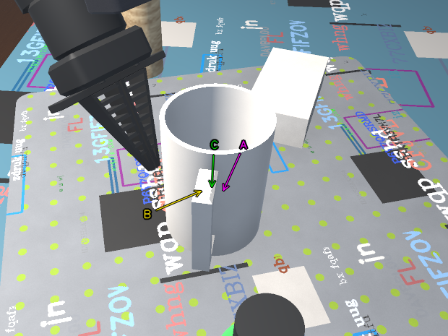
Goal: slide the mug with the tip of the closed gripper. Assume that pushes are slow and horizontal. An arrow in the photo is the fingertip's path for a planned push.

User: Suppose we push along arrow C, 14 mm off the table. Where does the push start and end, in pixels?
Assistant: From (213, 154) to (211, 186)

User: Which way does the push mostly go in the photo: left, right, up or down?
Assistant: down

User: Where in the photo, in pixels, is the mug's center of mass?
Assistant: (213, 184)

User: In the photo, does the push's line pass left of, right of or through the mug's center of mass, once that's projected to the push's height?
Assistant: Through it

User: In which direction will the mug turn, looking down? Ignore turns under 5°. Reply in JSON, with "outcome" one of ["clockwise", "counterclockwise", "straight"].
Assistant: {"outcome": "straight"}
